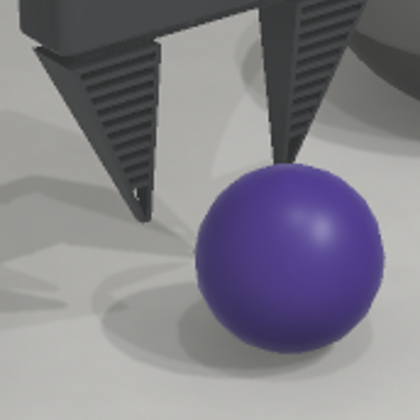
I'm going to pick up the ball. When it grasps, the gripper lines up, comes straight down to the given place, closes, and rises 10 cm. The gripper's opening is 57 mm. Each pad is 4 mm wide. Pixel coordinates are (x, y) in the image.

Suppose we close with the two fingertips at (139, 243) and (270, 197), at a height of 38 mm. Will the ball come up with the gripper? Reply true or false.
false
